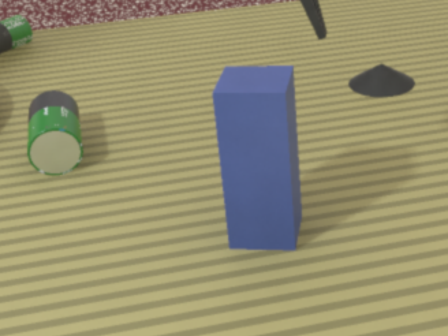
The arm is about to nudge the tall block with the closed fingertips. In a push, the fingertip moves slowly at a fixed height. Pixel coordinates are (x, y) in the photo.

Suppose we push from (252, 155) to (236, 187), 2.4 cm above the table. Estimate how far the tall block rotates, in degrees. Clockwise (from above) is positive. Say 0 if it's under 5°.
-32
